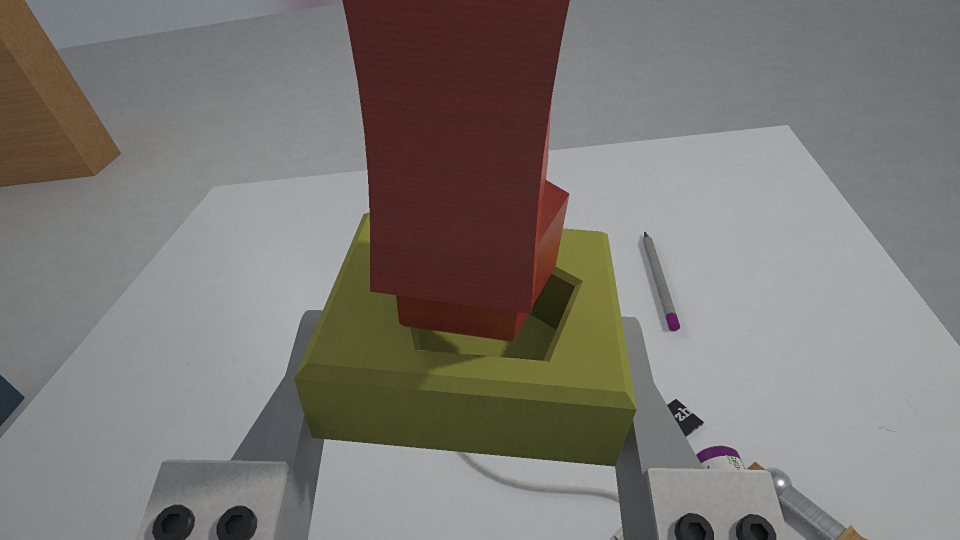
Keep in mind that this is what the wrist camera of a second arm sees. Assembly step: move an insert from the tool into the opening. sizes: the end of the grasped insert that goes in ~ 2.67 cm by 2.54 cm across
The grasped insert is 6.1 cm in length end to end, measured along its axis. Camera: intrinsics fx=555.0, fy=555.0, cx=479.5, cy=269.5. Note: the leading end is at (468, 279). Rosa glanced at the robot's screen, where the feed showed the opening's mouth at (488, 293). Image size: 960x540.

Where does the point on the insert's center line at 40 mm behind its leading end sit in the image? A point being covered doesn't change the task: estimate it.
(476, 23)

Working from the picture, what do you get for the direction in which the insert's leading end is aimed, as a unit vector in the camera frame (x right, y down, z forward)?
[-0.04, 0.69, 0.72]

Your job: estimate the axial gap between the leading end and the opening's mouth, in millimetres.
3 mm

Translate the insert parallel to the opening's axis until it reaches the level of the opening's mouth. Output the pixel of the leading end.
(468, 291)

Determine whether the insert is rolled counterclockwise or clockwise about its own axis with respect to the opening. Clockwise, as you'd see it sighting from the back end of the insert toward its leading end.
clockwise

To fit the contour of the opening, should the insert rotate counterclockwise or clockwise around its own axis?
counterclockwise

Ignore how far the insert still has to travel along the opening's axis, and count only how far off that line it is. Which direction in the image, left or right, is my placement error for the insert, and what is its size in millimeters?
Left, 3 mm

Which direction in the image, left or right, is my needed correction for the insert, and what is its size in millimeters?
Right, 3 mm

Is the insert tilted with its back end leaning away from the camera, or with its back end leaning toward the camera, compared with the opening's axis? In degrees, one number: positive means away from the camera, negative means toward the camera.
-6

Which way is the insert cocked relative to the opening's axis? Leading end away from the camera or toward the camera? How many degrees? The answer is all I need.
away, 6°
